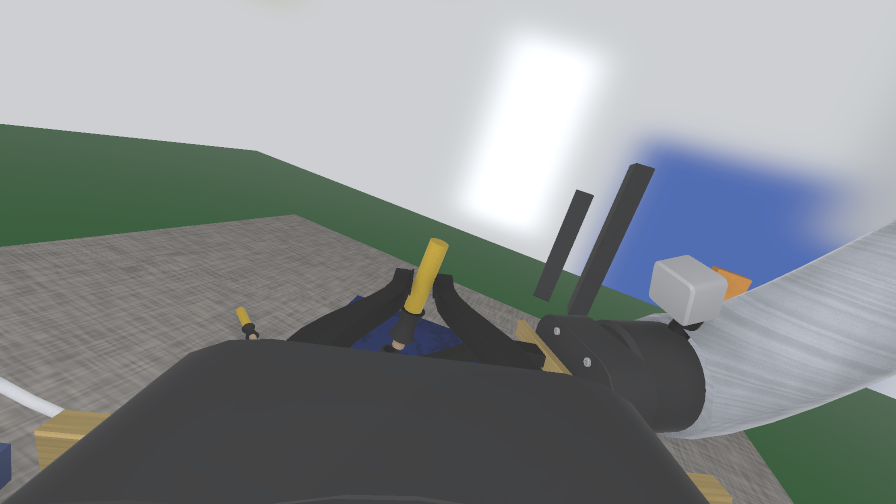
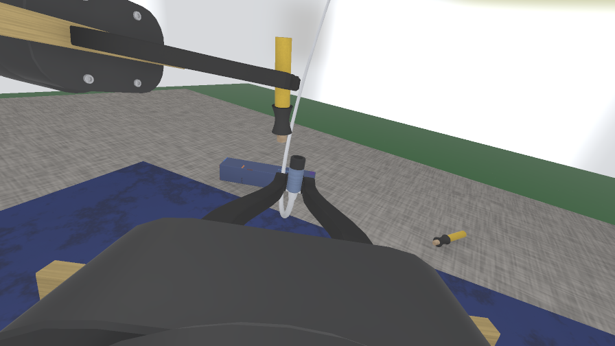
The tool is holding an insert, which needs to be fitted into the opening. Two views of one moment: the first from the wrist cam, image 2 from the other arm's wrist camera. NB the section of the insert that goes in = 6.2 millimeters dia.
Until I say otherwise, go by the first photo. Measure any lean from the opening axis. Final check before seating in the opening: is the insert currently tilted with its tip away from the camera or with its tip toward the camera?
It is tilted with its tip 4° away from the camera.

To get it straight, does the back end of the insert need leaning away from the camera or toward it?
Away from the camera

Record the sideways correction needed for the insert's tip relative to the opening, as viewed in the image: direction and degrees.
Right, 9°

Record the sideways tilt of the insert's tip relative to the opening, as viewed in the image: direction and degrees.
Left, 9°

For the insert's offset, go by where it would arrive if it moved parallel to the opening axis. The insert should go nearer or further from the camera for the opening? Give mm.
Further, 11 mm.

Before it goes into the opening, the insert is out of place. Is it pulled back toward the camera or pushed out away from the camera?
Pulled back

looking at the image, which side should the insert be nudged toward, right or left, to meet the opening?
left
